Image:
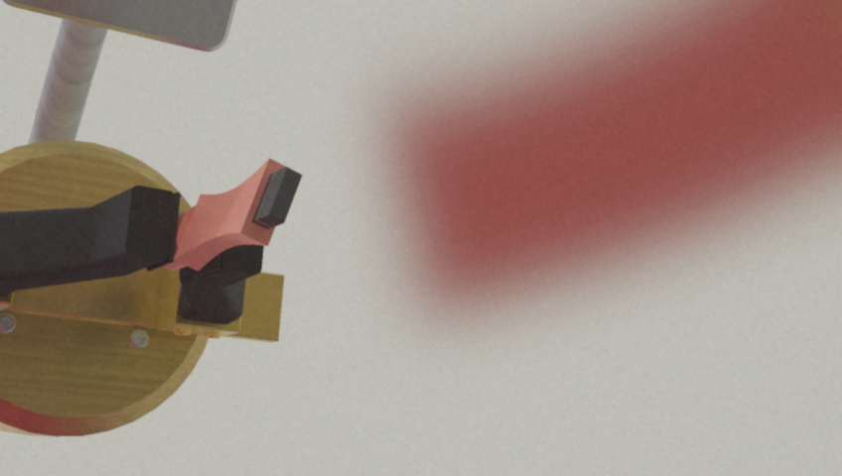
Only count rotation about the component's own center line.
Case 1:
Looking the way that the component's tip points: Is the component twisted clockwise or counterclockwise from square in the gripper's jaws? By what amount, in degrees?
Counterclockwise, 16°
